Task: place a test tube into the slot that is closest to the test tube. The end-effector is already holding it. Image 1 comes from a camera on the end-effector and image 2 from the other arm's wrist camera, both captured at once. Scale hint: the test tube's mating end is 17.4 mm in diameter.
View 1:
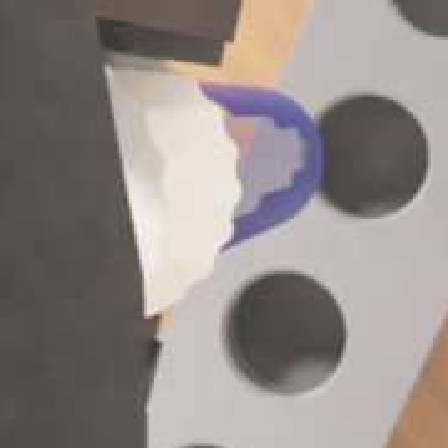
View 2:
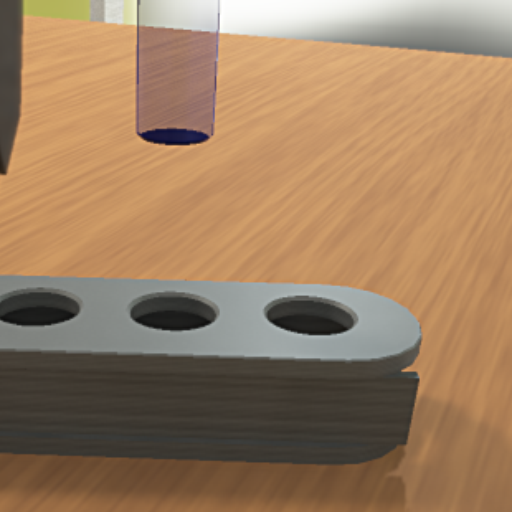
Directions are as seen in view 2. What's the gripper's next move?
Shift the test tube 6.5 mm to the near side. Then slide it straight in.
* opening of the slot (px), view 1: [366, 157]
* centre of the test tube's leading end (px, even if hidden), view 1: [254, 157]
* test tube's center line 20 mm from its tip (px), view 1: [192, 168]
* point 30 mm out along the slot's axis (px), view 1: [324, 168]
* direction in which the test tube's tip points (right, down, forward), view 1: [0.13, 0.00, 0.99]
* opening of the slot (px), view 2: [173, 310]
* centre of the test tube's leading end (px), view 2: [174, 136]
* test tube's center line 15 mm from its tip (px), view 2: [176, 65]
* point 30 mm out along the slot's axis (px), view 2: [177, 187]
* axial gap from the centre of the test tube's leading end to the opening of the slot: 39.6 mm
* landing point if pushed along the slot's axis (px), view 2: [169, 299]
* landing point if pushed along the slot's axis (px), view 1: [328, 145]
